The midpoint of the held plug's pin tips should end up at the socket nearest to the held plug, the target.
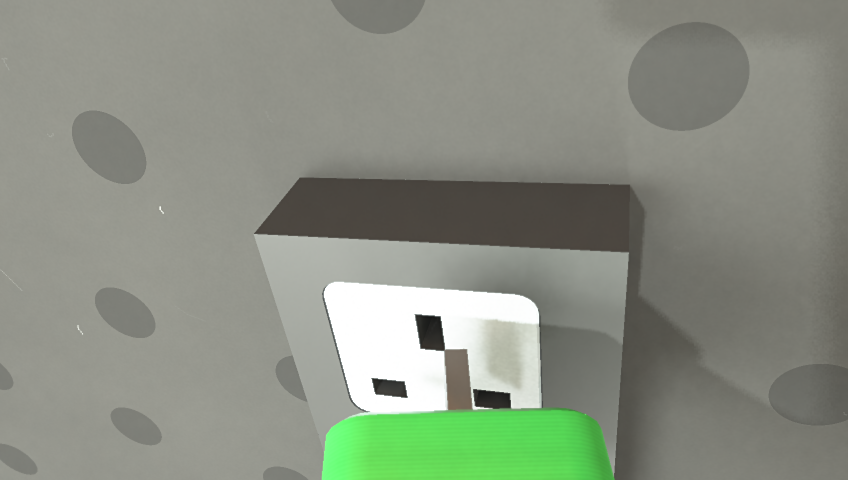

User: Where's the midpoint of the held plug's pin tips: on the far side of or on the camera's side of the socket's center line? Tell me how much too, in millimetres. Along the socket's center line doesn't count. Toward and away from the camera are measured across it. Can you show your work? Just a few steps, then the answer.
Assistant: Leading end at (453, 386), socket at (434, 360)
Gap along the axis ≈ 7.7 mm
Pushed straight in, it lands at (462, 357)
Its miss has a component of 12.4 px towards the camera
Scale that way ≈ 3.48 px/mm
Offset = 12.4 / 3.48 = 3.6 mm
Answer: Camera's side, 3.6 mm
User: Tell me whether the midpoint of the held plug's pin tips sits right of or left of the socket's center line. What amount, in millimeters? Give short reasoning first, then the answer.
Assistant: Leading end at (453, 386), socket at (434, 360)
Gap along the axis ≈ 7.7 mm
Pushed straight in, it lands at (462, 357)
Its miss has a component of 25.5 px right
Scale that way ≈ 5.09 px/mm
Offset = 25.5 / 5.09 = 5.0 mm
Answer: Right, 5.0 mm
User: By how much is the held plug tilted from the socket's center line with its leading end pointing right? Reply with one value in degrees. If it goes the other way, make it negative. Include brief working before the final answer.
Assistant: Leading end at (453, 386)
10 mm back along its center line: (457, 434)
If it were straight, that would be at (441, 429)
The difference has a component of 16.7 px right
At about 5.78 px/mm, that's 16.7 / 5.78 = 2.9 mm
Its rear end leans asin(2.9 / 10) = 17° that way, so its leading end points left
Answer: -17
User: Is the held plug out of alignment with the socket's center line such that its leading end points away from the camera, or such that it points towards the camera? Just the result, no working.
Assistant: Towards
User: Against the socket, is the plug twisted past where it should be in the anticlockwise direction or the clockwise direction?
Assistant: clockwise
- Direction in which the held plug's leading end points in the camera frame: [-0.02, -0.67, 0.74]
